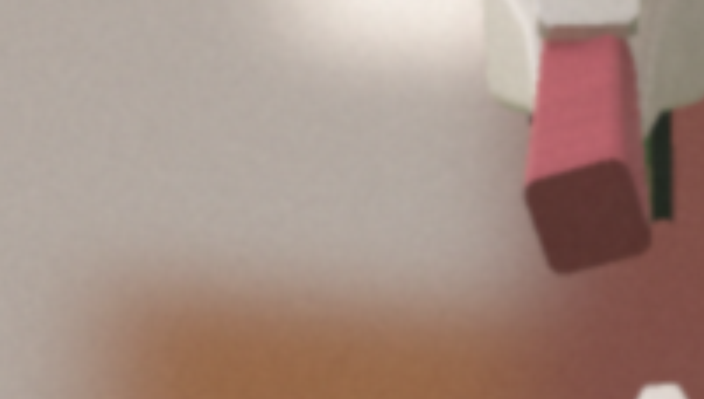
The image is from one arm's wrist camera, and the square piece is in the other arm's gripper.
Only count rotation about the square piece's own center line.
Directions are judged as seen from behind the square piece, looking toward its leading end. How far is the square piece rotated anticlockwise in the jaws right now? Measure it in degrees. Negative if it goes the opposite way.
-16
